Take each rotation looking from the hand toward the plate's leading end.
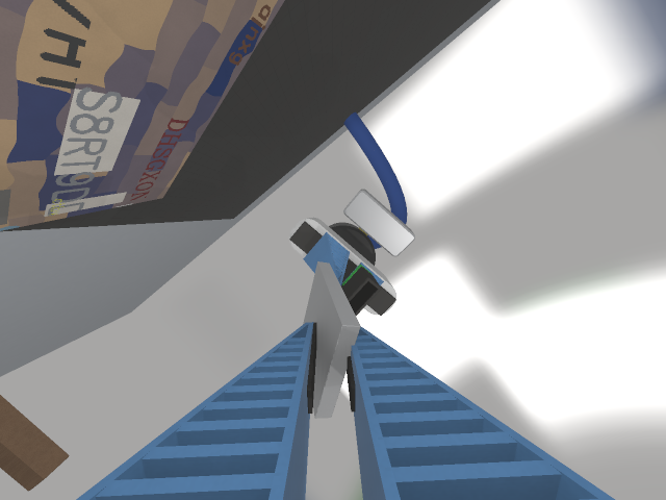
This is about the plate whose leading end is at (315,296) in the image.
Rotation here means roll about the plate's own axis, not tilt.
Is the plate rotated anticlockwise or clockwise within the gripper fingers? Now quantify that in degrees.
15° clockwise
